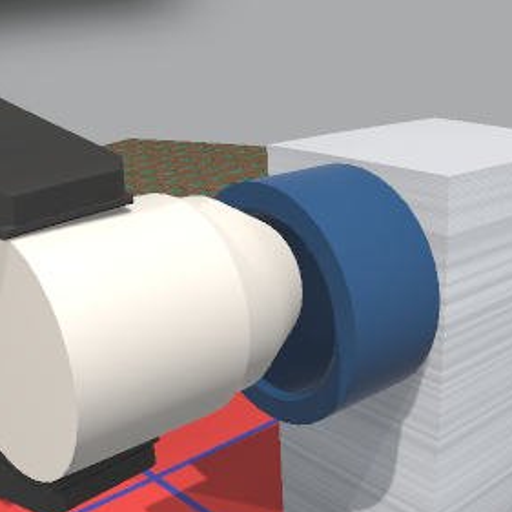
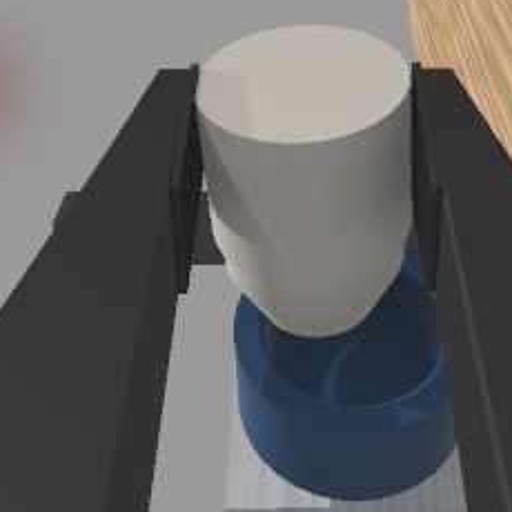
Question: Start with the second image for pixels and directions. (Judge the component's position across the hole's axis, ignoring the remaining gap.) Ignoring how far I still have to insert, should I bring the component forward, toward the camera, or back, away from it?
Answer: I should bring it forward.

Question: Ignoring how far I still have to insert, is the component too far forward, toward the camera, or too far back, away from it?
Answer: It's too far back.

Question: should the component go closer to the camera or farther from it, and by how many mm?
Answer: closer to the camera, 2.6 mm

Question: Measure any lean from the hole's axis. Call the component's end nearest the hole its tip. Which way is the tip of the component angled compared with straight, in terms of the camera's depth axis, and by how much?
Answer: Toward the camera, 6°

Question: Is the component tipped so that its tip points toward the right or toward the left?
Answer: Its tip points toward the right.

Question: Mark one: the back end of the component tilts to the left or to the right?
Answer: left

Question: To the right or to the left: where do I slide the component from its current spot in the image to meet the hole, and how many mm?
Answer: To the right, 6.0 mm
